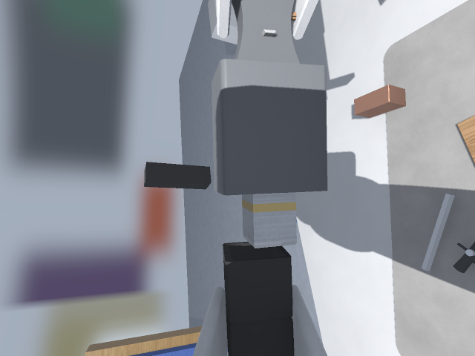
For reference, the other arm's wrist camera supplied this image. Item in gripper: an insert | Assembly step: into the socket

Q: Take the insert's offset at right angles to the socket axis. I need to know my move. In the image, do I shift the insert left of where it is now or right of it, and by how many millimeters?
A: Left of it, 4.1 mm
